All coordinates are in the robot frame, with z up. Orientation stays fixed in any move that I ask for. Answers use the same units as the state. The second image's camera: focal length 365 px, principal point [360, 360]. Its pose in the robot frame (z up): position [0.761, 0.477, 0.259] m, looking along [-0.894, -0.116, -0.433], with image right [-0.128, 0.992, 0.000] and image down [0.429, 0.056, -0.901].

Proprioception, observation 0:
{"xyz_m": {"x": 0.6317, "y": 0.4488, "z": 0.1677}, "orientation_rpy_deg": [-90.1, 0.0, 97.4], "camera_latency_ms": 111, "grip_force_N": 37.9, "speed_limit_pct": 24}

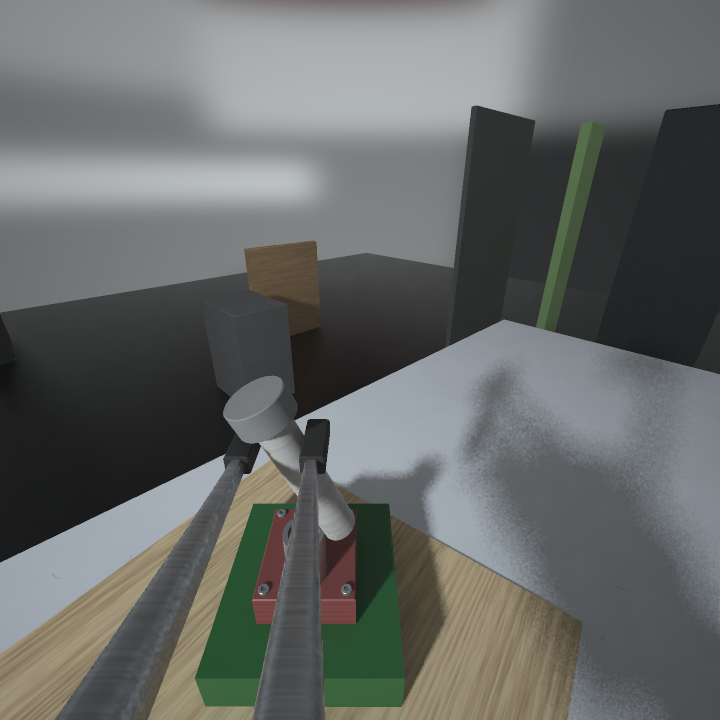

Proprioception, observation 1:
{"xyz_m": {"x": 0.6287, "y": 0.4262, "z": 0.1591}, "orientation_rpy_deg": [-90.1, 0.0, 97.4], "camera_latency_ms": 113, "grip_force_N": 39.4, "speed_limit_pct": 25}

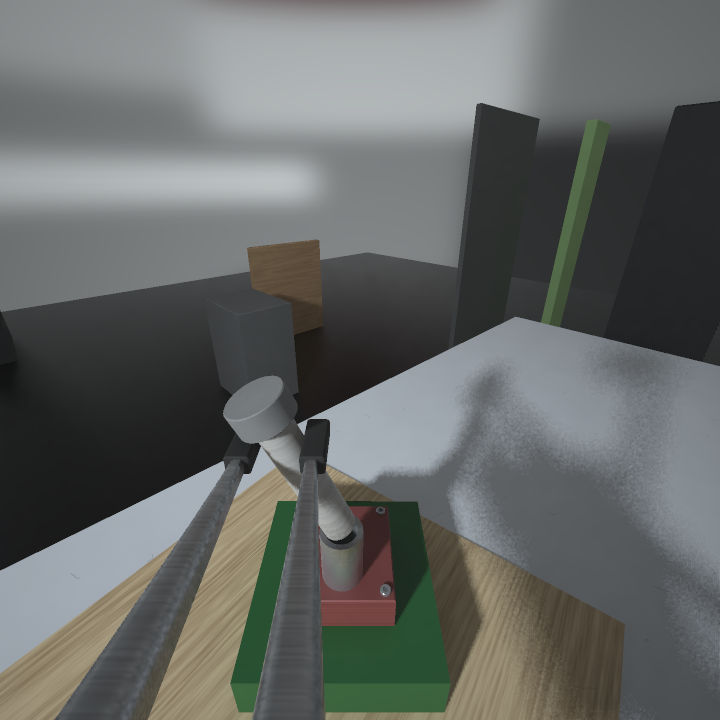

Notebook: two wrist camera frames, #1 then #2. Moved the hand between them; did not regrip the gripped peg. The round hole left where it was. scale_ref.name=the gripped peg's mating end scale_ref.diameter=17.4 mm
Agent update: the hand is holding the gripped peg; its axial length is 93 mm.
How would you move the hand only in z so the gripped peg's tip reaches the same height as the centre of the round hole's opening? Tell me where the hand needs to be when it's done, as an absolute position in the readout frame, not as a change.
{"x": 0.6287, "y": 0.4262, "z": 0.1514}

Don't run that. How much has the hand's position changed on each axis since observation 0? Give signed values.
{"x": -0.0030, "y": -0.0226, "z": -0.0086}

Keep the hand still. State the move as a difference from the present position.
{"x": 0.0000, "y": 0.0000, "z": 0.0000}
